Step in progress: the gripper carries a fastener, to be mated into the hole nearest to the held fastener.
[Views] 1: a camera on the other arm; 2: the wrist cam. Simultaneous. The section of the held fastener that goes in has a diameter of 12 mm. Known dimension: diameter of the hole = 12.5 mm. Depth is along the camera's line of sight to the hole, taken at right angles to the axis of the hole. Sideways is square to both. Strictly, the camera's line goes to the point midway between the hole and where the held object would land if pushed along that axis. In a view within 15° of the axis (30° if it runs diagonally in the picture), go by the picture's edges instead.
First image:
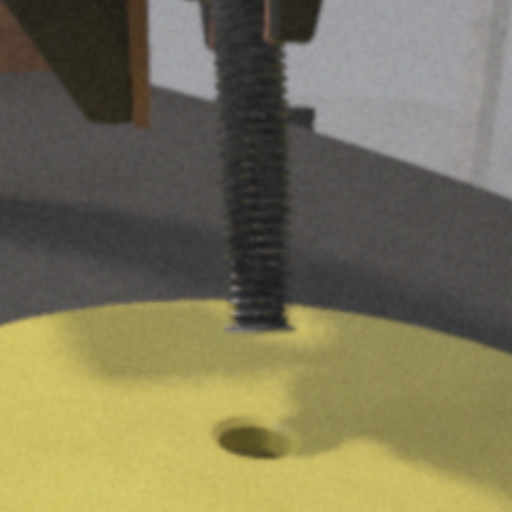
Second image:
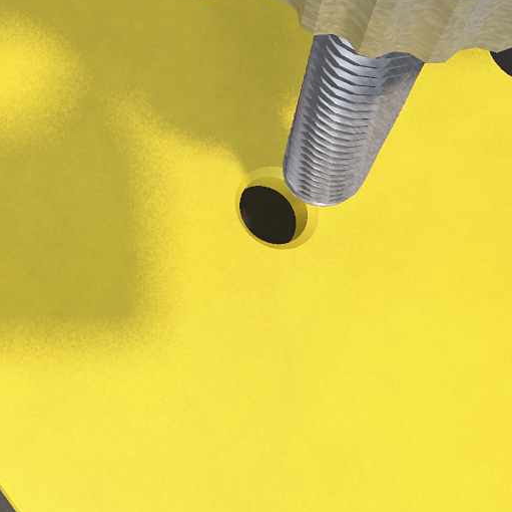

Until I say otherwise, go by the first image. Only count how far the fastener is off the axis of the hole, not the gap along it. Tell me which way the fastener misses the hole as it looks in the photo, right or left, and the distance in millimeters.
Left, 1.2 millimeters
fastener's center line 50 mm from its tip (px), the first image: (248, 20)
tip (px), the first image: (260, 332)
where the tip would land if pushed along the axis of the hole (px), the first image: (249, 433)
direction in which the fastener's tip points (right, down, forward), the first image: [0.03, 0.99, 0.15]
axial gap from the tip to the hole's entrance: 17.8 mm
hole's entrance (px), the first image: (256, 436)
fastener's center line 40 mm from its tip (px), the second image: (378, 21)
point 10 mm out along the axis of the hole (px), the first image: (262, 381)

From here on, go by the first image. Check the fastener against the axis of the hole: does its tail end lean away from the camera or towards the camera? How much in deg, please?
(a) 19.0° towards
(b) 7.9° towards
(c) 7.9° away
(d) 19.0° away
d

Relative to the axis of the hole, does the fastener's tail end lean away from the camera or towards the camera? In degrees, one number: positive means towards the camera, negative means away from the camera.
-19.0
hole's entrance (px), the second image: (277, 207)
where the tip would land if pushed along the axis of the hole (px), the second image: (270, 211)
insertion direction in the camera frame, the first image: [-0.06, 0.88, 0.47]
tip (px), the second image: (322, 170)
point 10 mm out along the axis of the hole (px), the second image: (304, 185)

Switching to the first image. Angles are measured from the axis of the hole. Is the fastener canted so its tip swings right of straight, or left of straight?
Right

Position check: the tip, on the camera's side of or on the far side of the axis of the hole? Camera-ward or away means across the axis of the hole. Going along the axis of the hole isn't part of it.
far side

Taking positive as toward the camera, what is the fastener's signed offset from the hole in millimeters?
-0.9 mm
